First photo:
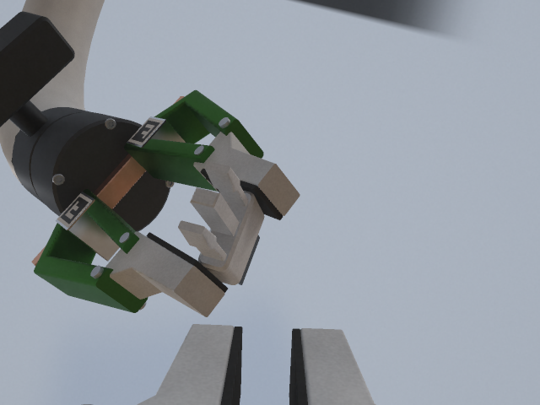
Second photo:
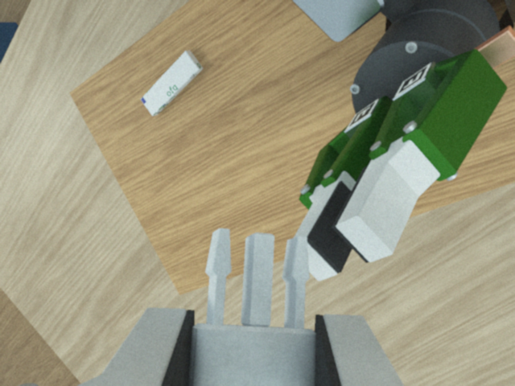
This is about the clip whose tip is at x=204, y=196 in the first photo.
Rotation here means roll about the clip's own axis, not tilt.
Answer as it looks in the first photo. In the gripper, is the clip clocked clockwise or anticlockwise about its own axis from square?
anticlockwise

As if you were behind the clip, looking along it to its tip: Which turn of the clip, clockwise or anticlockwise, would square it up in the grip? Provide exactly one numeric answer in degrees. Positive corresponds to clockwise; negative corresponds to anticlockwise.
-17

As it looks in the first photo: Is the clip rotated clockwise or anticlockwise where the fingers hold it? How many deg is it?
anticlockwise, 17°
